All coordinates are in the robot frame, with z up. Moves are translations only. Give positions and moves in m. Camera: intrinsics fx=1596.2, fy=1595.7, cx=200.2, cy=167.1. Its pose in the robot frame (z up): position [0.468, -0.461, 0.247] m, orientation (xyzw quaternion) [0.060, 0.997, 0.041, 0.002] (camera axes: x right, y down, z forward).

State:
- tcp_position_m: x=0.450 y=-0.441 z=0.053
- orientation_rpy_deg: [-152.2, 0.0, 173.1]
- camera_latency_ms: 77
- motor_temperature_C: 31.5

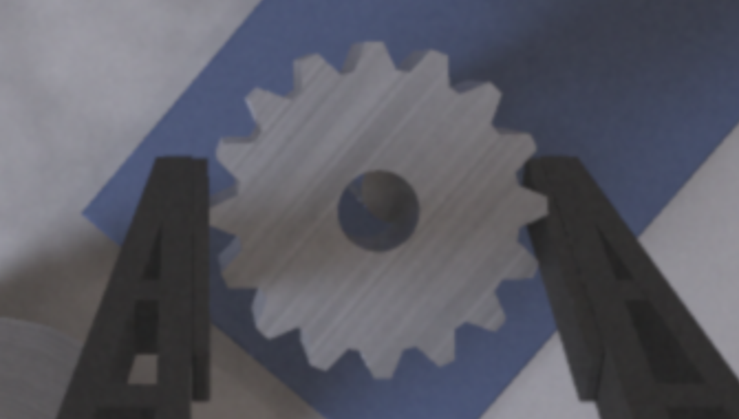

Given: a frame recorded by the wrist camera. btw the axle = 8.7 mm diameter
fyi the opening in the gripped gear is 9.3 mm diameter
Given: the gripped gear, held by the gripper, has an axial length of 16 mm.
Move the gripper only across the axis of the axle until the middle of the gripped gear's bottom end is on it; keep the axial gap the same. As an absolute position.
x=0.446 y=-0.442 z=0.053

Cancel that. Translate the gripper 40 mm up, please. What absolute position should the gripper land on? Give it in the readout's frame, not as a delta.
x=0.450 y=-0.441 z=0.093
